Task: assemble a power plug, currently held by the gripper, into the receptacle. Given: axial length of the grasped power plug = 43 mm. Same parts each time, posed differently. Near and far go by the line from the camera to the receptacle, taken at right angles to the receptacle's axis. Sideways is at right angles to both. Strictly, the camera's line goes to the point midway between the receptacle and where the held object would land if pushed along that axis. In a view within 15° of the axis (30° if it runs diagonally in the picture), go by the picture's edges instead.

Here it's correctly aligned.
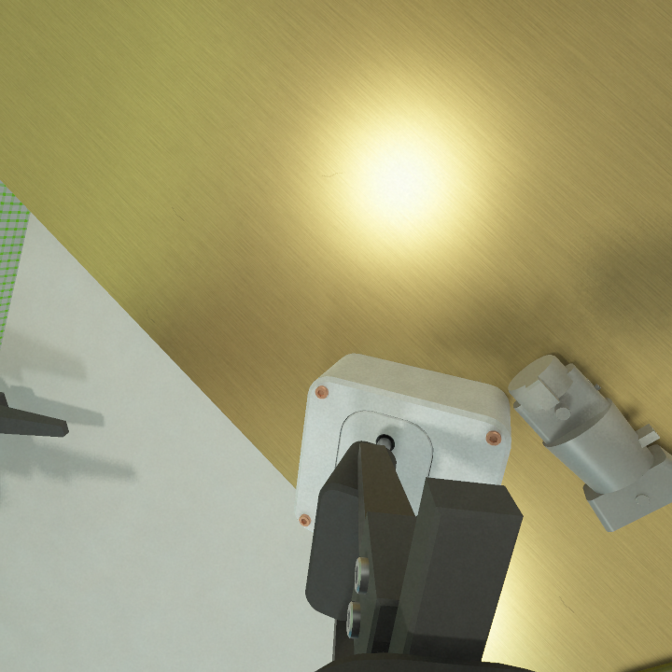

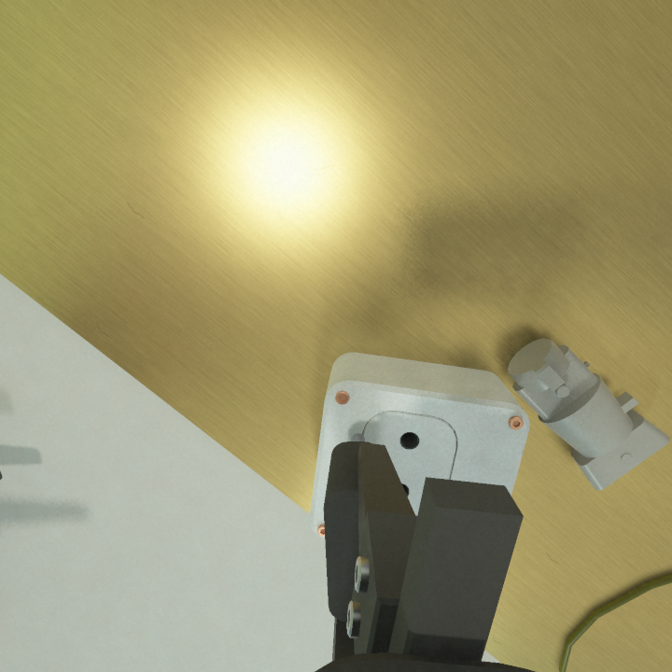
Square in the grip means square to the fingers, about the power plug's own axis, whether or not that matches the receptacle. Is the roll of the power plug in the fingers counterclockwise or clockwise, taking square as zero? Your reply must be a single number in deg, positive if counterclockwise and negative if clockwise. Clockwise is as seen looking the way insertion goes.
+9.5

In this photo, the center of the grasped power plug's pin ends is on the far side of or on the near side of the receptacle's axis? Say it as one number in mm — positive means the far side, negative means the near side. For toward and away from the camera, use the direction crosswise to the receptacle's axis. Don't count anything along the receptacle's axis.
-1
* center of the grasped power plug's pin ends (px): (358, 464)
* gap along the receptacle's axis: 0 mm

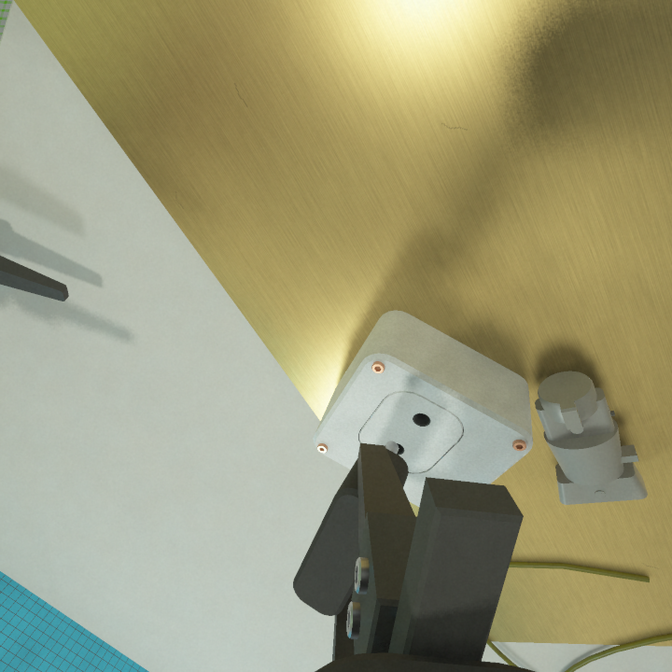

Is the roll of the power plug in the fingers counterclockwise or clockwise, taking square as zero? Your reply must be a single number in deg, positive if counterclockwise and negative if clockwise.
-14.9

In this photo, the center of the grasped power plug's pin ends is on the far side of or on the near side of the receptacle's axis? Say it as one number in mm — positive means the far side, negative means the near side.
-3
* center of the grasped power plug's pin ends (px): (380, 469)
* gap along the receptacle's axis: 21 mm

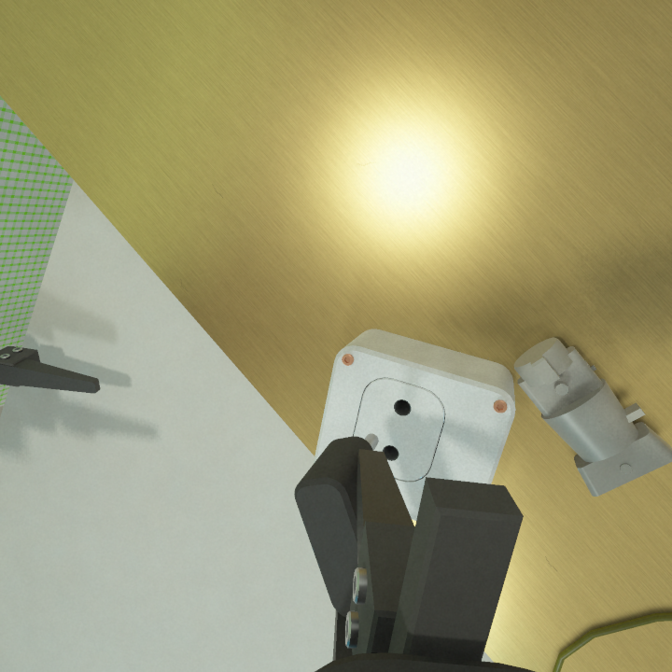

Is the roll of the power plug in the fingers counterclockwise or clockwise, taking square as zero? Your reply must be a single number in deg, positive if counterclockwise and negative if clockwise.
+26.8

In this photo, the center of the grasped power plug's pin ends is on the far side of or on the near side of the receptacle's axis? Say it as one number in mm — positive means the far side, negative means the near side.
+3
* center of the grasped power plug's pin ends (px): (381, 465)
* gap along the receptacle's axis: 21 mm

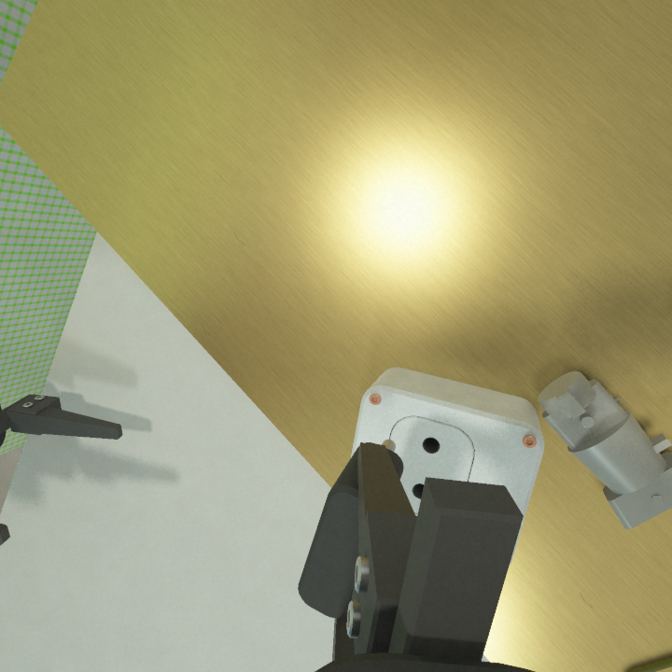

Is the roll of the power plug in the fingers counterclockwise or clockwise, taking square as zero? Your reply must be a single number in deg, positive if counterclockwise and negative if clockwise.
-8.6

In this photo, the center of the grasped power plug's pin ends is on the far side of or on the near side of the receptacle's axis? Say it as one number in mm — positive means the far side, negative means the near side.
-5
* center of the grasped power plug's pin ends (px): (380, 469)
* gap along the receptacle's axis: 23 mm
